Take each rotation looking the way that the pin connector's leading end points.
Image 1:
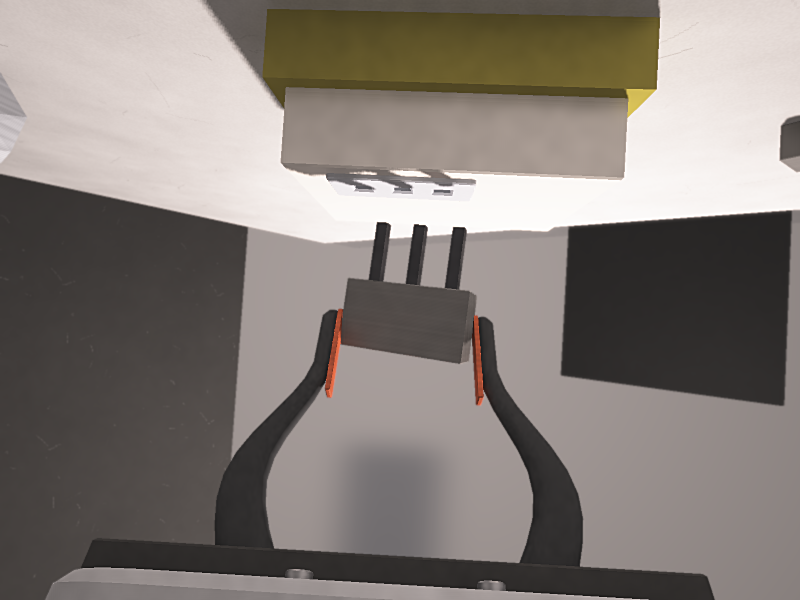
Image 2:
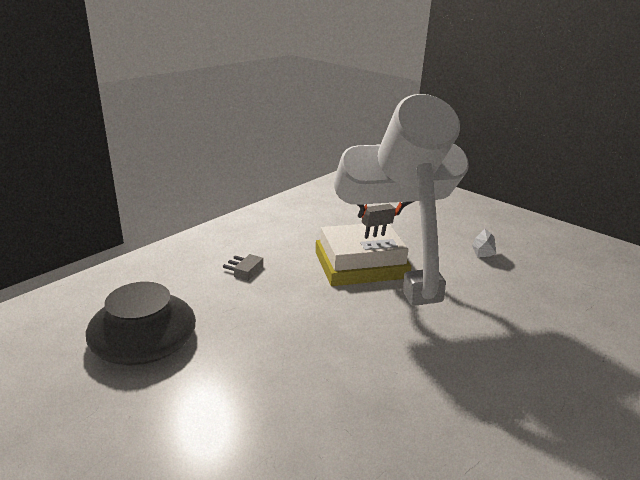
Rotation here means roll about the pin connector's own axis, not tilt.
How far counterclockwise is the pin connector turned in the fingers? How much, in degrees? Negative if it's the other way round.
18
